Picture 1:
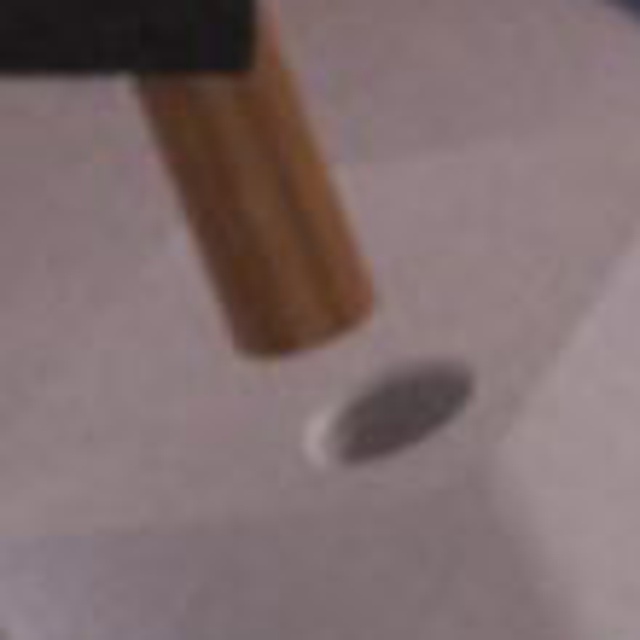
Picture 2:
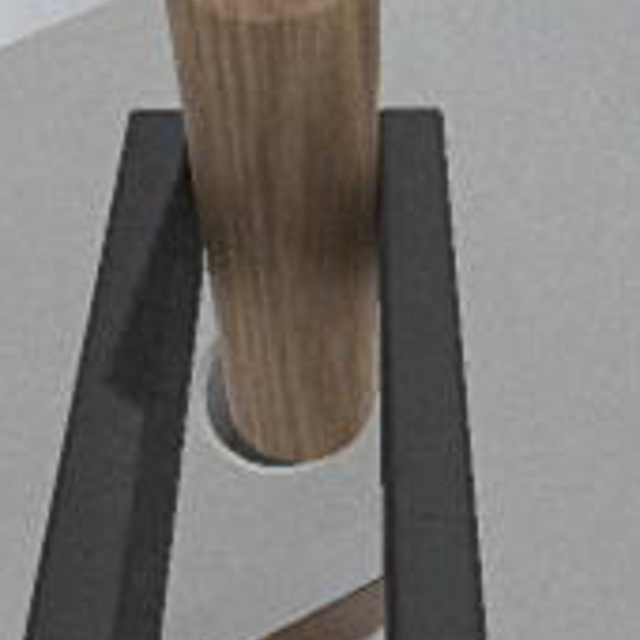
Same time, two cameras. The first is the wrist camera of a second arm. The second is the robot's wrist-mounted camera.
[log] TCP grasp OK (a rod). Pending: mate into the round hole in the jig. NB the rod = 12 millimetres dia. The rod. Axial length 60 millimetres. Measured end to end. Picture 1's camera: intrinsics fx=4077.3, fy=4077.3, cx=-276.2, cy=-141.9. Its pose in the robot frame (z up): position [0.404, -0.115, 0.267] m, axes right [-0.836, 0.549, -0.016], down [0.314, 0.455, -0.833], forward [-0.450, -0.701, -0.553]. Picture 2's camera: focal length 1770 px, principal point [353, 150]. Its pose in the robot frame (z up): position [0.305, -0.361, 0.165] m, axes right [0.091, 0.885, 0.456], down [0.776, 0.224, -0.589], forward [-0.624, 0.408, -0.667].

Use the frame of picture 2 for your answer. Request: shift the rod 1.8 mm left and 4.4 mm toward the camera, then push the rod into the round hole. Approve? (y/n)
No. That move goes the wrong way. Tilt the rod's back end 6 degrees toward the camera, pivoting on its tip. Move the rod 1.8 mm left and 4.4 mm away from the camera. Then push it straight in.
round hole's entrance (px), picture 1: [389, 410]
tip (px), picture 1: [306, 322]
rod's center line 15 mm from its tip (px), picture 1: [241, 156]
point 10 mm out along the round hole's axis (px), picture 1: [338, 309]
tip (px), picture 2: [301, 393]
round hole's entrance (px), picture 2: [279, 391]
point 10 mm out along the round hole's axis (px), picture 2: [275, 353]
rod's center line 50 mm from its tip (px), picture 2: [276, 38]
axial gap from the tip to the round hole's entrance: 11.8 mm
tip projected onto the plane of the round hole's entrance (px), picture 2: [304, 436]
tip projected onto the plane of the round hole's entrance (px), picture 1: [366, 444]
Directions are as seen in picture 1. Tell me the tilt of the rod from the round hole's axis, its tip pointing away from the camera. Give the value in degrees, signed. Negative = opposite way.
-3
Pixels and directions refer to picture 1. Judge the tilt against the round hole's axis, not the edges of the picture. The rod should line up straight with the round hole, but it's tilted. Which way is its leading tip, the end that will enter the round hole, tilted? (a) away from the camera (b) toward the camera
b
